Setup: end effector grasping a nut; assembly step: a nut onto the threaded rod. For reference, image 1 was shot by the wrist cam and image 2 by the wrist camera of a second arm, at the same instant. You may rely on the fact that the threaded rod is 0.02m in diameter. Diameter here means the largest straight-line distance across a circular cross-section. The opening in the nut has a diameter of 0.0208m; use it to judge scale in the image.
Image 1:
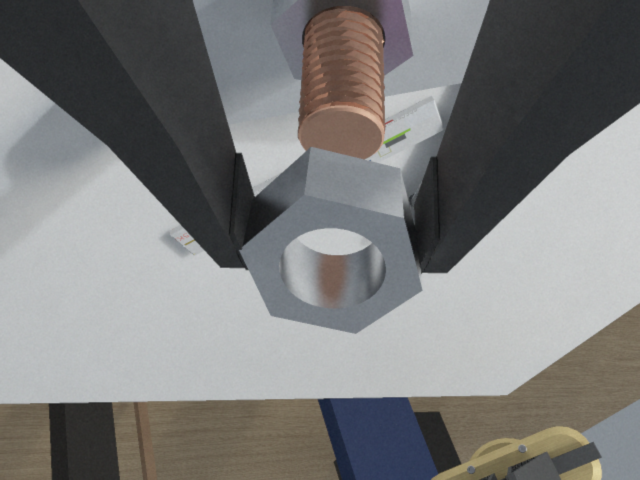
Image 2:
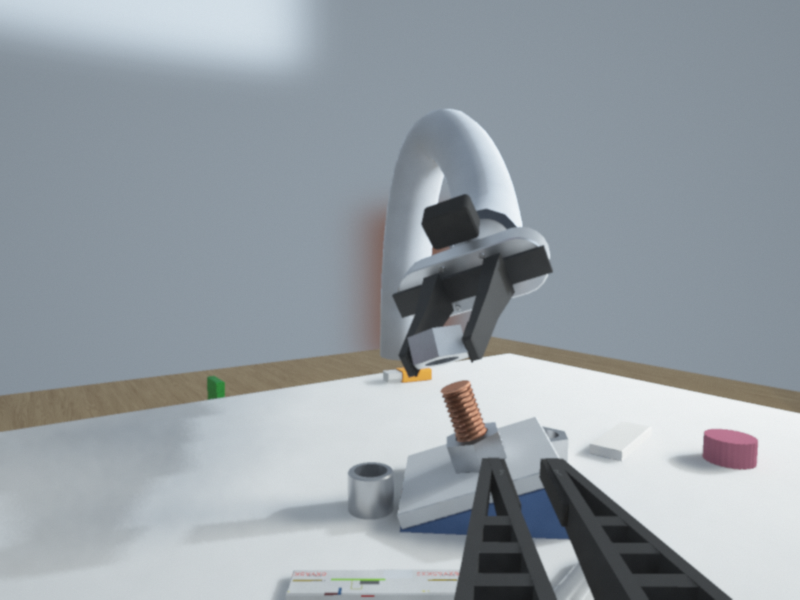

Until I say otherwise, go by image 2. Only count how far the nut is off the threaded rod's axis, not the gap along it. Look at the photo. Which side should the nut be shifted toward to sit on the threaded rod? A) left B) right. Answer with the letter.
B
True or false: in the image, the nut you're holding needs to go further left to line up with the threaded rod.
False
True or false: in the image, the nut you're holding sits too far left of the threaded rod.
True
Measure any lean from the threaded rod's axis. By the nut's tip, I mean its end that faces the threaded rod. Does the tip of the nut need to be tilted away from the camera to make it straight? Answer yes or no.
yes
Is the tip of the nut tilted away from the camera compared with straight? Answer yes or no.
no
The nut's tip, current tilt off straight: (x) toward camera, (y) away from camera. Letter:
x
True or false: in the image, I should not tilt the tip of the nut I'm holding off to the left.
True
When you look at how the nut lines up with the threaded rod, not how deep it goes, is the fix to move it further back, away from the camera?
Yes
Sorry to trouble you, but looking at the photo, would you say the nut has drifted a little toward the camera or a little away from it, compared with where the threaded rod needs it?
toward
